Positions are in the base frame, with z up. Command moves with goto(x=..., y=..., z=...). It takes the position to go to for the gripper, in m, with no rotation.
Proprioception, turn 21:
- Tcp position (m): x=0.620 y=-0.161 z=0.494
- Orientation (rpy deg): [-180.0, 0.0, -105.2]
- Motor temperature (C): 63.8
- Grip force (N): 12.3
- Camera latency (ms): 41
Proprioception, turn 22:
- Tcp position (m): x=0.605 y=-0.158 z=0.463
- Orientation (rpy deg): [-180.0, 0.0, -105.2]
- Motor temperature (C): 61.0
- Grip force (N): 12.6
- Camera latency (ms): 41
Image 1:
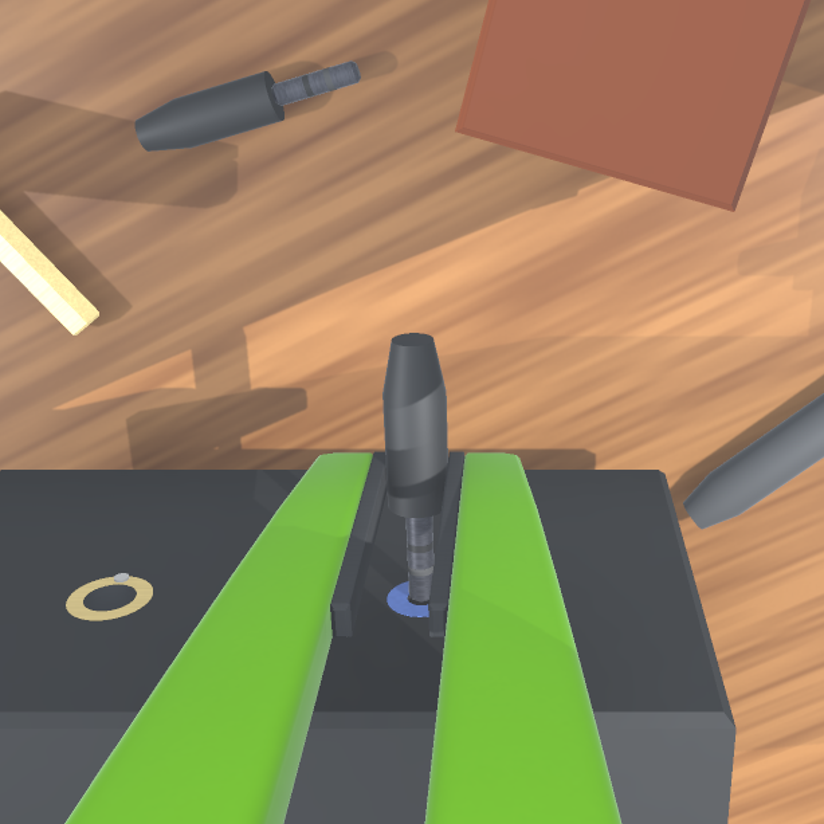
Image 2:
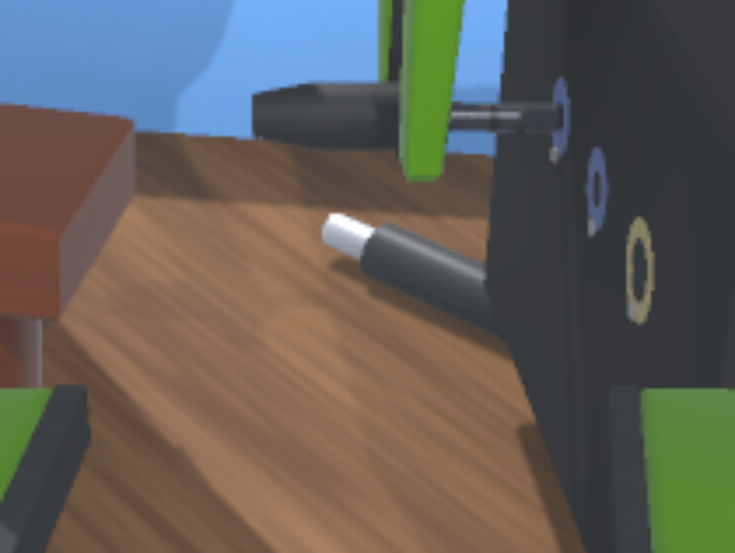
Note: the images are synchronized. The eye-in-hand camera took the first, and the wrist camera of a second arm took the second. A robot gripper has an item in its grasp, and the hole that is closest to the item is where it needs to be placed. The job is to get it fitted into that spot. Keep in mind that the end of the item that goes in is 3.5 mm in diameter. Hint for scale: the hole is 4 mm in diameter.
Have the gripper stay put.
goto(x=0.605, y=-0.158, z=0.463)

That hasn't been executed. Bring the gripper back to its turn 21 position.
goto(x=0.620, y=-0.161, z=0.494)
